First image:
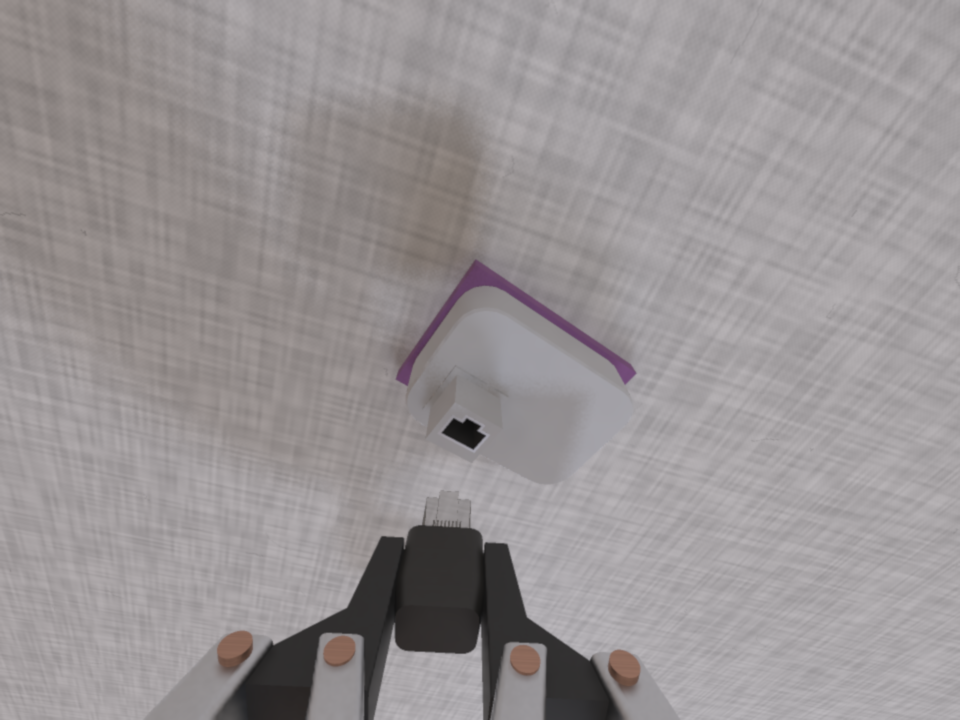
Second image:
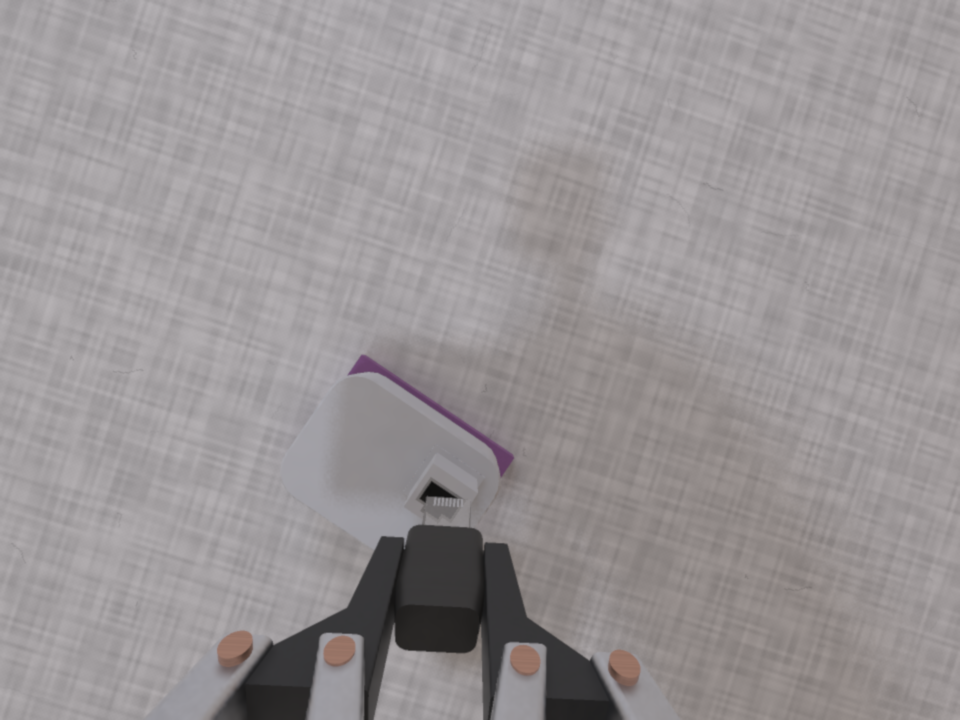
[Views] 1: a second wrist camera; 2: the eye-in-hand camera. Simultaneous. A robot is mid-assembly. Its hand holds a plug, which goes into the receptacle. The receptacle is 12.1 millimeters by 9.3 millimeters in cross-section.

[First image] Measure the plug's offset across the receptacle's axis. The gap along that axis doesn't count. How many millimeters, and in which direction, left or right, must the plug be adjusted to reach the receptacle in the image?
3 mm, right
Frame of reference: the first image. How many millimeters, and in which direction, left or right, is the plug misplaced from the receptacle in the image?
3 mm, left
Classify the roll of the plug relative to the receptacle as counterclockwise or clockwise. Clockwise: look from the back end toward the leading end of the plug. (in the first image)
Counterclockwise
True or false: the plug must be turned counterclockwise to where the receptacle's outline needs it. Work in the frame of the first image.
False
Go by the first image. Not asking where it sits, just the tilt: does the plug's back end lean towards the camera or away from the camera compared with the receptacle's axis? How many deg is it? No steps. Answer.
14.6° towards
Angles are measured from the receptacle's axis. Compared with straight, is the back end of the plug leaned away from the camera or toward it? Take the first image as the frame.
Toward the camera
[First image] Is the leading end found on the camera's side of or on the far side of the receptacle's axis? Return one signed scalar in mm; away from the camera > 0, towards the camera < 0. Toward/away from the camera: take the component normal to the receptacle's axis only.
+6
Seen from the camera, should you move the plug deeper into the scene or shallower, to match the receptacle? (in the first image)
Shallower
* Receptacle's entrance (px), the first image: (463, 434)
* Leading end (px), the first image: (448, 508)
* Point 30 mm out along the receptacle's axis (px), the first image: (460, 512)
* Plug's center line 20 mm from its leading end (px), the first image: (443, 562)
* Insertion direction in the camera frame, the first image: [-0.01, -0.49, 0.87]
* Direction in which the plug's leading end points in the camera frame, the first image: [-0.02, -0.26, 0.97]
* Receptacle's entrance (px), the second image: (440, 500)
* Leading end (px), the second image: (448, 508)
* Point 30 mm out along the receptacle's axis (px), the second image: (432, 539)
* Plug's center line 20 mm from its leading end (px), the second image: (443, 562)
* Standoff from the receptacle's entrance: 24 mm
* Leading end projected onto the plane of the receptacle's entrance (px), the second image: (451, 482)
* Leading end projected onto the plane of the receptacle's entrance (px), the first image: (452, 448)
